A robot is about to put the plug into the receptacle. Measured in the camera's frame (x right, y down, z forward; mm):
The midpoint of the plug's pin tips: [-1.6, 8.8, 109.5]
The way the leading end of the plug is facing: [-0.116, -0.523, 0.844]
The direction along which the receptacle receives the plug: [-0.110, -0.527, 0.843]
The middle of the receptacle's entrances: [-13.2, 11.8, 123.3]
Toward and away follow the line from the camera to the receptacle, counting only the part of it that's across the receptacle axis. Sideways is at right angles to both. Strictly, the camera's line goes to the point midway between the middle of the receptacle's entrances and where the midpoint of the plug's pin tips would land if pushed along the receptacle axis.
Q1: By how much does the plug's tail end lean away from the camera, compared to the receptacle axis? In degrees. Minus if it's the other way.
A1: 0
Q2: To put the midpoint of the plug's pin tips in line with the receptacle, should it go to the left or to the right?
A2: Left
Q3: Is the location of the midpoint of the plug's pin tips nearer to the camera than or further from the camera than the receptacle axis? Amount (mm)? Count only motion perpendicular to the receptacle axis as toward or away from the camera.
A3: 9.4 mm nearer
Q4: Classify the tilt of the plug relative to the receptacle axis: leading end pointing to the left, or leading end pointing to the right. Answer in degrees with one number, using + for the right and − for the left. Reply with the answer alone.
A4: 0
